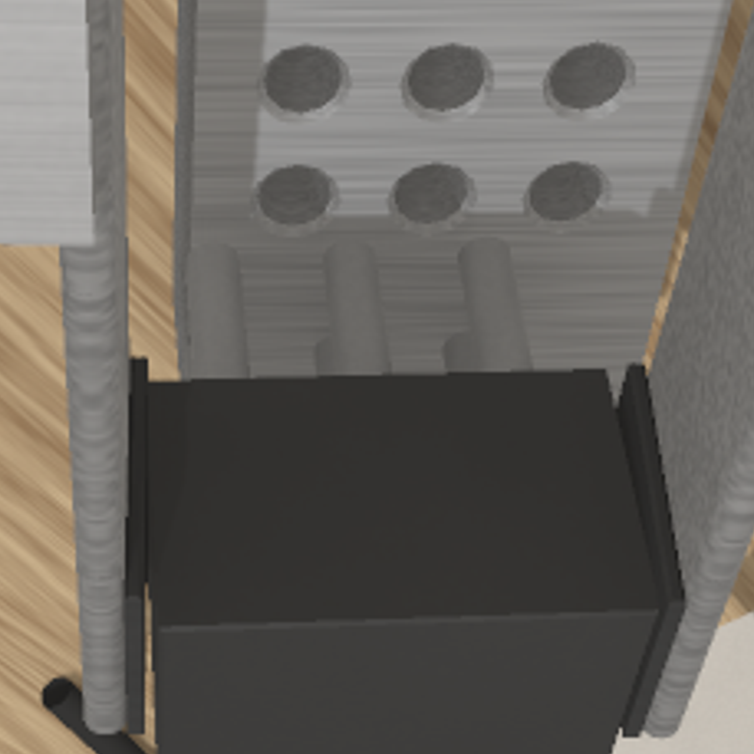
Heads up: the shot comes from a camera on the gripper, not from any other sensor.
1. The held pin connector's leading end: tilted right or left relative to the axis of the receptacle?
Right
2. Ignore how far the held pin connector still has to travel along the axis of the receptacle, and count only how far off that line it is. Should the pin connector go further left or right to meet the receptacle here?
right
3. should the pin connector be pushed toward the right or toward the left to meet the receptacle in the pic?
toward the right
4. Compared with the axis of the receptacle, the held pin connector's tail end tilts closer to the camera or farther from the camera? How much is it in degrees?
5° farther
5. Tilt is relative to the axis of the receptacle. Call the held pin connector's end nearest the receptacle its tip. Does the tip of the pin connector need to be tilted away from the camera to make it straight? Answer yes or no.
yes
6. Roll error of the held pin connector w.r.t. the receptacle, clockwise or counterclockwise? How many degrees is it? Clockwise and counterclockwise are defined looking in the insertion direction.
1° counterclockwise
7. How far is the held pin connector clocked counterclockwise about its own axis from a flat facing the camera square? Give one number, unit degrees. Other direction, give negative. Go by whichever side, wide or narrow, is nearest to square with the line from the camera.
-9
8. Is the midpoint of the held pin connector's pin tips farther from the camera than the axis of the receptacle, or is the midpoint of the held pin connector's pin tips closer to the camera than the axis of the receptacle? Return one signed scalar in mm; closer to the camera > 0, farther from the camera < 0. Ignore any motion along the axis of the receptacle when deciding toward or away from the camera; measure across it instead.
-14
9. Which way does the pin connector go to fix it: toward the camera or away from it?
Toward the camera, 14 mm.
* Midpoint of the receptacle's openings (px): [439, 143]
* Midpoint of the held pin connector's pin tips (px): [344, 306]
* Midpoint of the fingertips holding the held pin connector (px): [376, 616]
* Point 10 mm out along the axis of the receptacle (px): [456, 217]
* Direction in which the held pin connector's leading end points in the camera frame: [-0.07, -0.81, 0.59]
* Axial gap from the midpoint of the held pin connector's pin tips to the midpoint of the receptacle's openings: 2 mm
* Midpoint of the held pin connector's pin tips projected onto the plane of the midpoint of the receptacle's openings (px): [341, 291]
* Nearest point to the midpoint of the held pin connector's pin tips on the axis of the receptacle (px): [442, 157]
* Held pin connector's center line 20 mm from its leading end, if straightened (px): [369, 463]
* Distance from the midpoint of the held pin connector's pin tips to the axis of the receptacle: 18 mm
